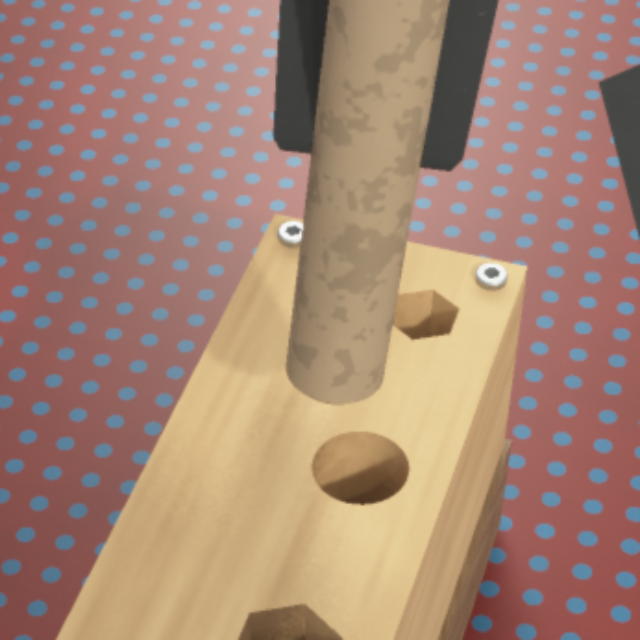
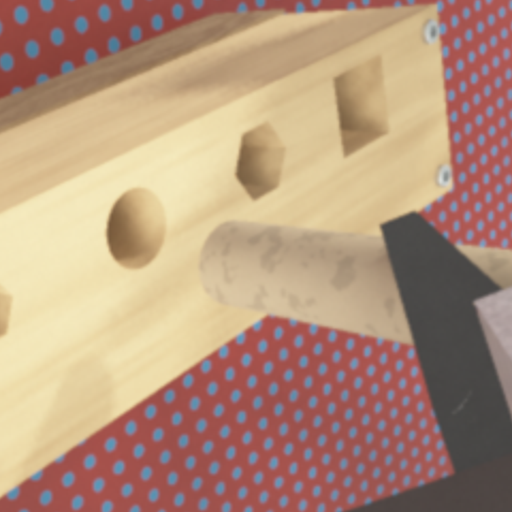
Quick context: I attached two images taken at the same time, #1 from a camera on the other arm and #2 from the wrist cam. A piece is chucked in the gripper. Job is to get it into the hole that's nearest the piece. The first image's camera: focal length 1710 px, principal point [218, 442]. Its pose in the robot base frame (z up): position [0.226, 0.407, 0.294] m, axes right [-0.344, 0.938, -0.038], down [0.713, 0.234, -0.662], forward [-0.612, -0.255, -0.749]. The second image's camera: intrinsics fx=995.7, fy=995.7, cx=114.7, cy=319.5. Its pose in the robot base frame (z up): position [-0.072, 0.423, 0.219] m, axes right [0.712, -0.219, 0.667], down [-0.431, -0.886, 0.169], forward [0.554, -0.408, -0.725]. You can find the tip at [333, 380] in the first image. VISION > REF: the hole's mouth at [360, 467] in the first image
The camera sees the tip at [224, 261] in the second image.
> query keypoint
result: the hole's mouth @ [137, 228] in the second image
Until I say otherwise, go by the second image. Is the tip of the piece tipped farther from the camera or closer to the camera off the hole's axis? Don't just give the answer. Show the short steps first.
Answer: Tip at [224, 261]
30 mm back along its center line: [348, 281]
If it were straight, that would be at [363, 285]
The difference has a component of 13.4 px closer to the camera
At about 3.55 px/mm, that's 13.4 / 3.55 = 3.8 mm
Its back end leans asin(3.8 / 30) = 7° that way, so its tip points farther from the camera
So: Farther
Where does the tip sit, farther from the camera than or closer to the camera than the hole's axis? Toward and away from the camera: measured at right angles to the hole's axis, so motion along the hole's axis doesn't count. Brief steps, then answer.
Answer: The second image: tip at [224, 261], hole at [137, 228]
The first image: tip at [333, 380], hole at [360, 467]
Let g be the gap along the axis, d the offset away from the second image's camera, and s the offset downward in the second image
s ≈ 3.5 mm
In the second image it looks 16.7 mm out along the axis: 0.69 g + 0.72 d - 0.01 s = 16.7
In the first image it looks 13.7 mm out along the axis: 0.65 g - 0.54 d + 0.53 s = 13.7
Solving: g = 20.9 mm, d = 3.2 mm
So: Farther
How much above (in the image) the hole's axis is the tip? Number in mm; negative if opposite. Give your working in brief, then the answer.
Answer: Tip at [224, 261], hole at [137, 228]
Gap along the axis ≈ 20.8 mm
Pushed straight in, it lands at [146, 248]
Its miss has a component of 17.8 px down in the image
Scale that way ≈ 5.09 px/mm
Offset = 17.8 / 5.09 = 3.5 mm
So: -3.5
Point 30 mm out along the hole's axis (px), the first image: [365, 340]
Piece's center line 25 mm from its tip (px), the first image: [351, 255]
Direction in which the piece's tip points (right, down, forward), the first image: [-0.06, 0.72, 0.69]
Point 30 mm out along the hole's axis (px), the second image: [254, 246]
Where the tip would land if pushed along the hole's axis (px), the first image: [331, 465]
